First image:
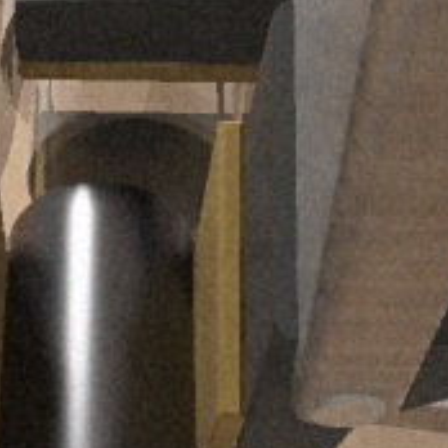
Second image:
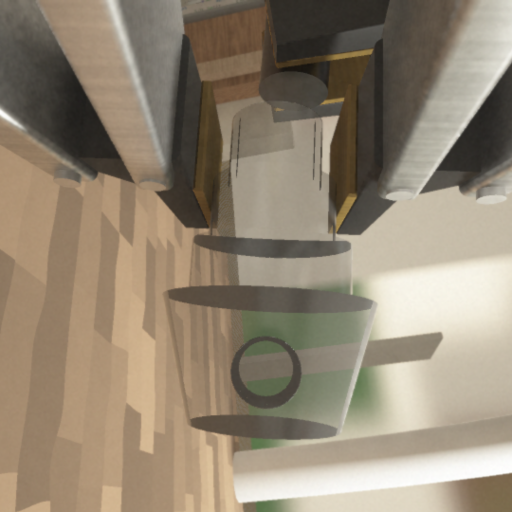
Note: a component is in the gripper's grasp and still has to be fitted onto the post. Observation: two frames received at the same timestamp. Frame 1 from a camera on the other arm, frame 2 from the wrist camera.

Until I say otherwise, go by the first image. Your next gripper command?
Swing the component's tail end 3° farther from the camera, pivoting on its leading end. Shift the component 3.2 mm left and 3.1 mm closer to the camera. Then push it straight on.
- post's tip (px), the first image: (100, 248)
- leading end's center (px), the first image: (134, 185)
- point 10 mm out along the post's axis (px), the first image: (102, 168)
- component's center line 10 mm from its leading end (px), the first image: (135, 109)
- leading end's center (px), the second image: (277, 124)
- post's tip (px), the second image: (292, 92)
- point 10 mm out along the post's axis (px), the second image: (289, 129)
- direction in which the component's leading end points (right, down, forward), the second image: [0.06, -0.98, 0.18]
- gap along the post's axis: 10.7 mm
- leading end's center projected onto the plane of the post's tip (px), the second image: (281, 84)
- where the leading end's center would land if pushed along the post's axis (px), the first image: (133, 270)
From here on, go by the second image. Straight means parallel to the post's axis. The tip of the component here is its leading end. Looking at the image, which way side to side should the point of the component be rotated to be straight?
Right
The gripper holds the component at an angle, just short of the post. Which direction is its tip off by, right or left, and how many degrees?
Left, 3 degrees
